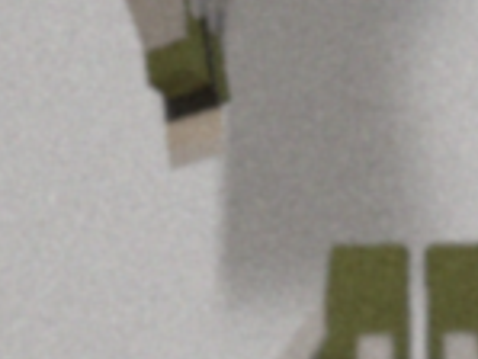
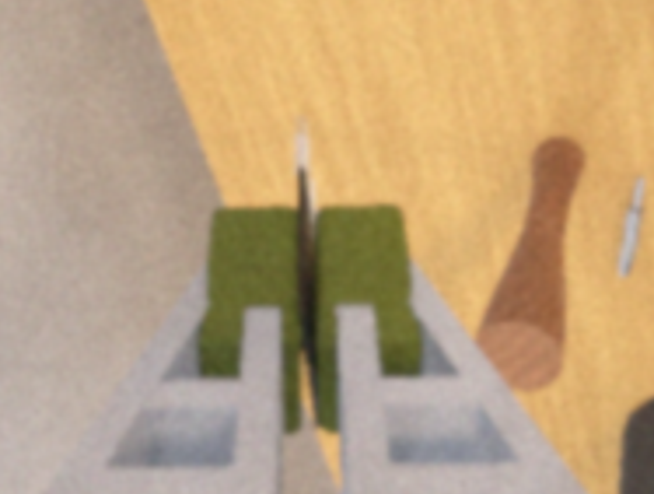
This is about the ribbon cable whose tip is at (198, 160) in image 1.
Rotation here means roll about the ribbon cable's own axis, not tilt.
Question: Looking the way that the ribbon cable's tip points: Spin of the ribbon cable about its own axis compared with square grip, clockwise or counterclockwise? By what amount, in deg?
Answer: 5.5 degrees counterclockwise
